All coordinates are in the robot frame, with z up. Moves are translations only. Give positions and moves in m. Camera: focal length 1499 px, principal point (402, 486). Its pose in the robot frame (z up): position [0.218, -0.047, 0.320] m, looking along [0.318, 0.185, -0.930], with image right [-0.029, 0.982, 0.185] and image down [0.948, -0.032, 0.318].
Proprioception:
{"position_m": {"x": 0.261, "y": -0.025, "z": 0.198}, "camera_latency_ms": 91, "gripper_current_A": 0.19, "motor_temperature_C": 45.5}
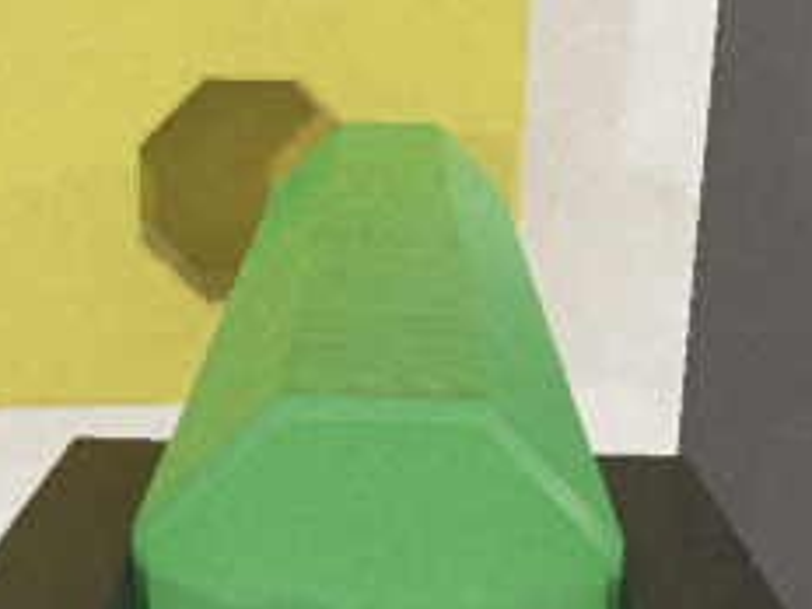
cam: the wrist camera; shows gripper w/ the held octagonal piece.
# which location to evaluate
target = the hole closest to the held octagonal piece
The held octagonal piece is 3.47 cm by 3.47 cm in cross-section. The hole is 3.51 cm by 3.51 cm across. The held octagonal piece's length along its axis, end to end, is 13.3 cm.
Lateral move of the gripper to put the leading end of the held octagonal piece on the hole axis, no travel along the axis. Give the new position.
{"x": 0.257, "y": -0.045, "z": 0.198}
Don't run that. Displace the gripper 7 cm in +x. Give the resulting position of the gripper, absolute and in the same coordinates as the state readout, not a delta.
{"x": 0.331, "y": -0.025, "z": 0.198}
